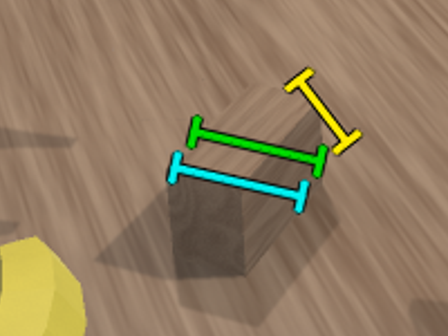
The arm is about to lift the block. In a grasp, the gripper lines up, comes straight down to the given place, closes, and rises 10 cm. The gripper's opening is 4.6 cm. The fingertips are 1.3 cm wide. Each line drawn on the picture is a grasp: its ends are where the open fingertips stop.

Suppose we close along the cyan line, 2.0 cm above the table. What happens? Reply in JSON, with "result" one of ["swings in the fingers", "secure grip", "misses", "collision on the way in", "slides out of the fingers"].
{"result": "secure grip"}
